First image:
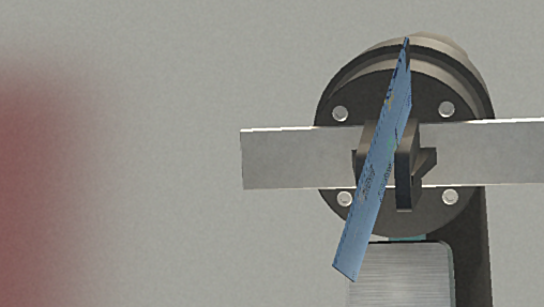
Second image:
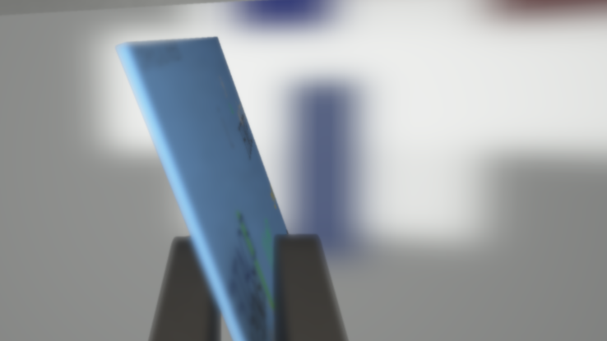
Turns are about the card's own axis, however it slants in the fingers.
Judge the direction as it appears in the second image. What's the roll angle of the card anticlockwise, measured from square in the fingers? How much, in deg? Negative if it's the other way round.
+19
